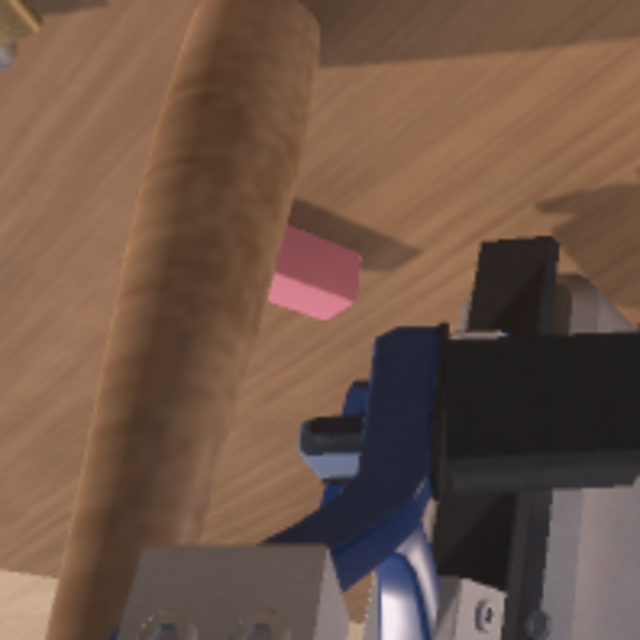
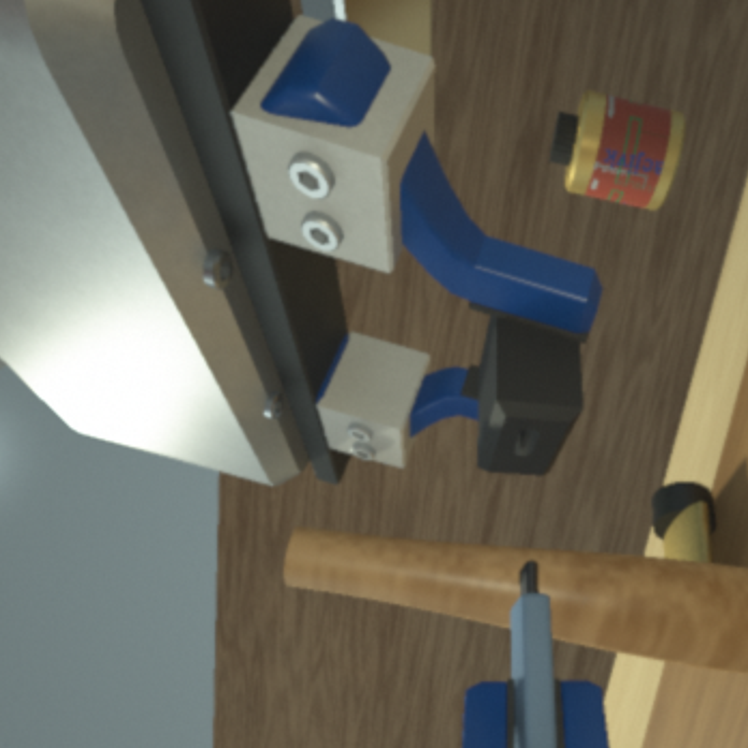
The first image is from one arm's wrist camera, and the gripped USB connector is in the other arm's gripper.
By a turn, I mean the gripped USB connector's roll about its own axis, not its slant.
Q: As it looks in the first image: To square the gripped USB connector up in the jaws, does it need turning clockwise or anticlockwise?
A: Clockwise
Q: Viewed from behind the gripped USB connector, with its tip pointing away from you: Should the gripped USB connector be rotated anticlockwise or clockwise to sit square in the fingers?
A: Anticlockwise
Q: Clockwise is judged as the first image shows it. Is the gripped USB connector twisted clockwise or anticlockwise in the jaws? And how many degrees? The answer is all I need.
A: Anticlockwise, 10°
